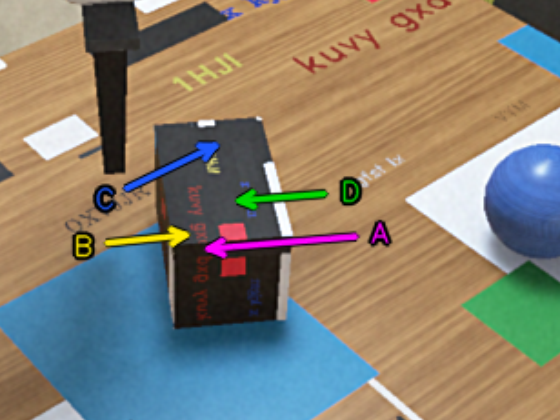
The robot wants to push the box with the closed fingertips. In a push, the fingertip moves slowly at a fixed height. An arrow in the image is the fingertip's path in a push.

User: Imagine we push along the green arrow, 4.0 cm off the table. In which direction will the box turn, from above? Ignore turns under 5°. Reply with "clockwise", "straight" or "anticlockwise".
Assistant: straight
